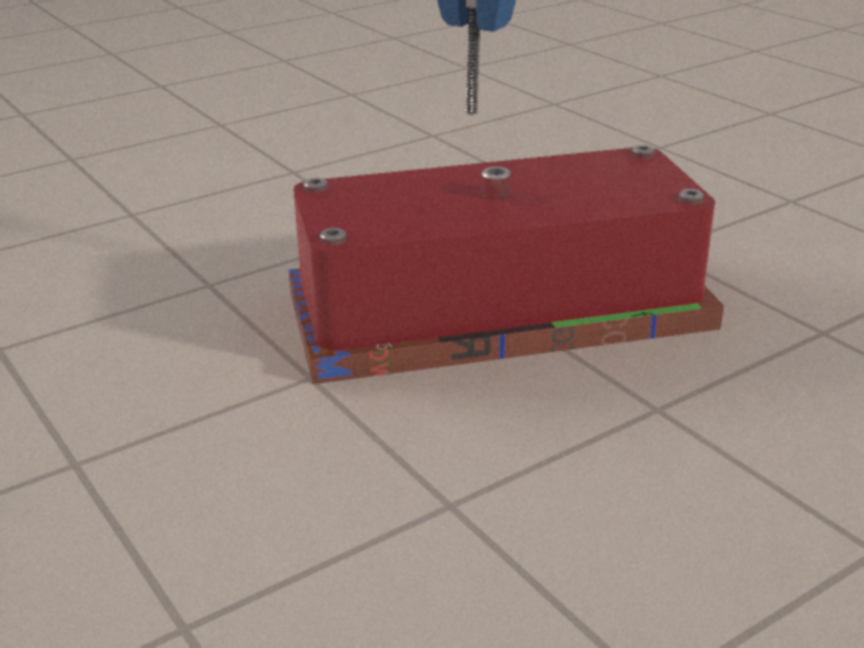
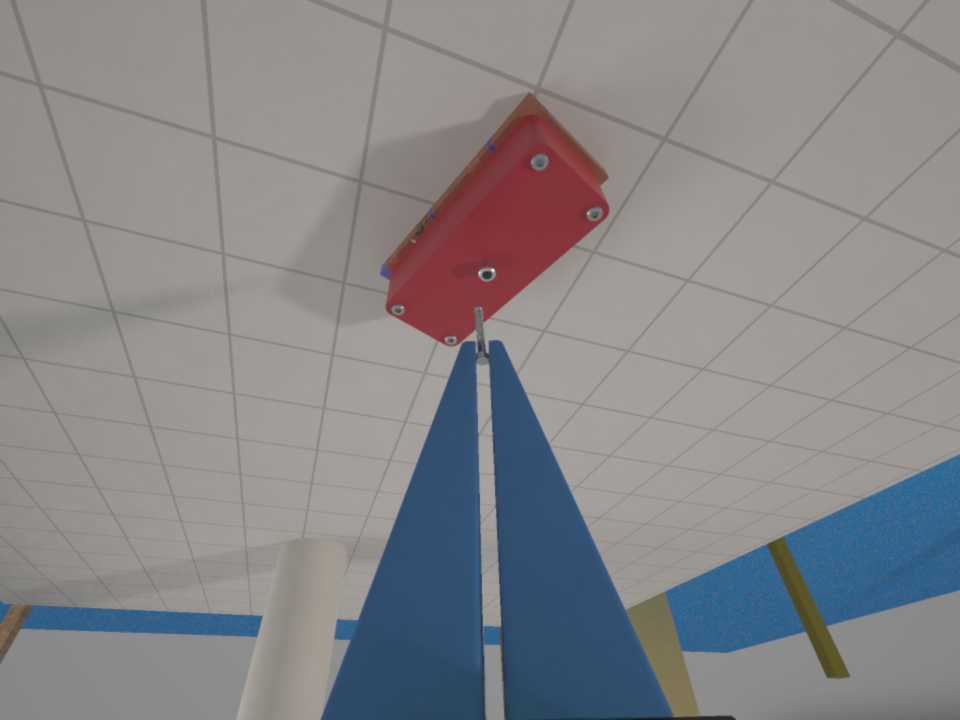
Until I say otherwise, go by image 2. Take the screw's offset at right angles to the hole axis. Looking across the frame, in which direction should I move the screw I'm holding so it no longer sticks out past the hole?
To the right.
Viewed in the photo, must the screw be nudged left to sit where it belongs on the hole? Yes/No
No
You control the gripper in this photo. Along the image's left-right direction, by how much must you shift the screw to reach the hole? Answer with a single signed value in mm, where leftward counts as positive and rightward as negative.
-4.2 mm
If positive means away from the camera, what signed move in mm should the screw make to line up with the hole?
-4.6 mm
